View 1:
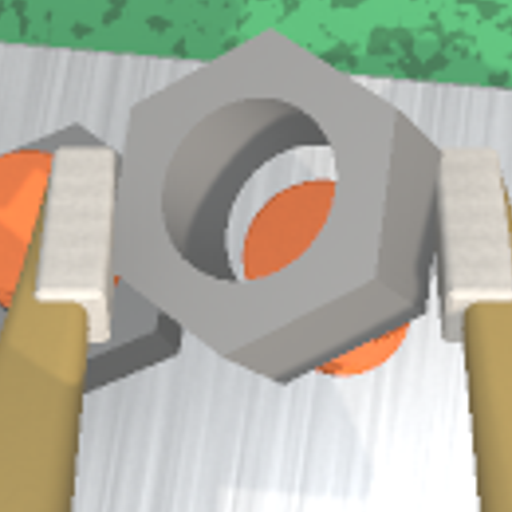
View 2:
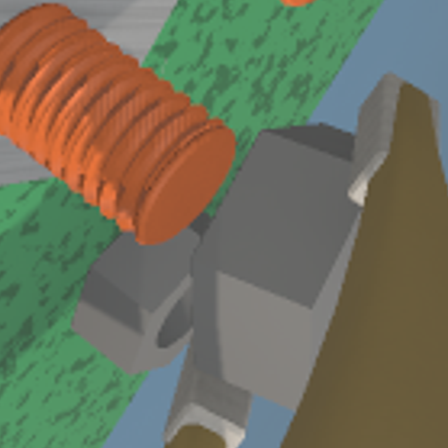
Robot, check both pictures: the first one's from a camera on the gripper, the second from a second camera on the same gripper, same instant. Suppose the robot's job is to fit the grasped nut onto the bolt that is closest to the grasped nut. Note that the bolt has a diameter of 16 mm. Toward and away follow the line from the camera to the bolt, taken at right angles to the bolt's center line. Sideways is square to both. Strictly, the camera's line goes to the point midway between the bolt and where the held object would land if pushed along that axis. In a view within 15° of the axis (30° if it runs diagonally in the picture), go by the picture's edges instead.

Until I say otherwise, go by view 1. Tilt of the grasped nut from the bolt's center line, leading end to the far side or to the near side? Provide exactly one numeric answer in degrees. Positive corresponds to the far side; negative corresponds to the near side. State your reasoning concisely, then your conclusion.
Leading end at (306, 228)
10 mm back along its center line: (263, 199)
If it were straight, that would be at (293, 199)
The difference has a component of 13.0 px to the far side
At about 10.82 px/mm, that's 13.0 / 10.82 = 1.2 mm
Its tail end leans asin(1.2 / 10) = 7° that way, so its leading end points to the near side
Final answer: -7
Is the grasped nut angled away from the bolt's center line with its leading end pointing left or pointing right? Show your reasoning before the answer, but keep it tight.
Leading end at (306, 228)
10 mm back along its center line: (263, 199)
If it were straight, that would be at (293, 199)
The difference has a component of 27.5 px left
At about 11.37 px/mm, that's 27.5 / 11.37 = 2.4 mm
Its tail end leans asin(2.4 / 10) = 14° that way, so its leading end points right
Final answer: right
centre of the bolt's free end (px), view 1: (318, 252)
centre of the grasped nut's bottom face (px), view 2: (258, 239)
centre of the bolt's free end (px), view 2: (191, 188)
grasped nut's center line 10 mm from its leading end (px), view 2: (341, 272)
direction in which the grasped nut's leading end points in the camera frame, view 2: [-0.90, -0.30, 0.31]
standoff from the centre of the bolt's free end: 9.6 mm
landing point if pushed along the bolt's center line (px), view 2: (191, 188)
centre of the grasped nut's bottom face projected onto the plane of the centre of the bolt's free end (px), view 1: (317, 254)
